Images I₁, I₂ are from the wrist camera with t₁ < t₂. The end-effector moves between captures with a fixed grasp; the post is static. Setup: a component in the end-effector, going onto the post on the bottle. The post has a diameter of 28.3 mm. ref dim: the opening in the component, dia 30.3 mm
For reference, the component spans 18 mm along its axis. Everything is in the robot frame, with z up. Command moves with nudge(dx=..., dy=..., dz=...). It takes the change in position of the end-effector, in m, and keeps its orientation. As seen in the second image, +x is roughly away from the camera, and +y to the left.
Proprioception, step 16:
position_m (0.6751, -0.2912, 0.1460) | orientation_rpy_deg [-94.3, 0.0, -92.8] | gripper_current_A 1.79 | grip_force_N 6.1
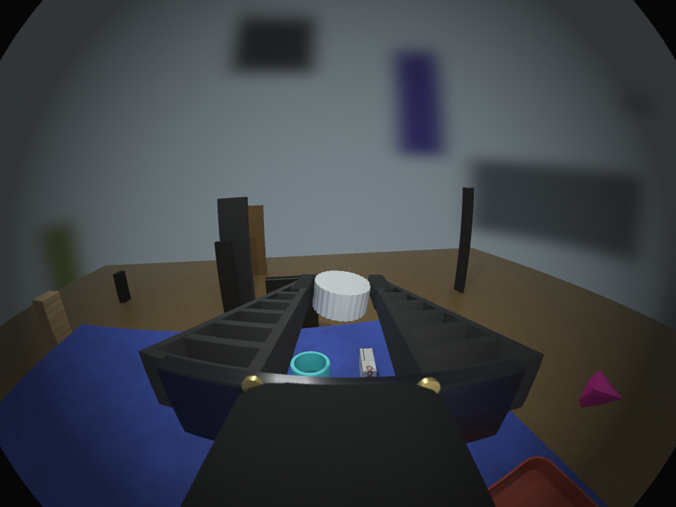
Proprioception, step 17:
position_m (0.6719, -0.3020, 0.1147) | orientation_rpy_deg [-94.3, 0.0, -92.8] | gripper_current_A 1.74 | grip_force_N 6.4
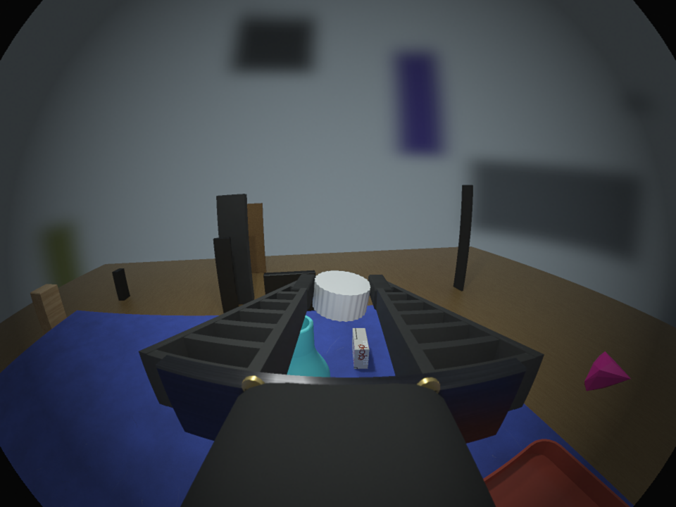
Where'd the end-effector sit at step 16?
(0.6751, -0.2912, 0.1460)
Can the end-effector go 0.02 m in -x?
nudge(dx=-0.0200, dy=0.0000, dz=0.0000)
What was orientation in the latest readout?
[-94.3, 0.0, -92.8]
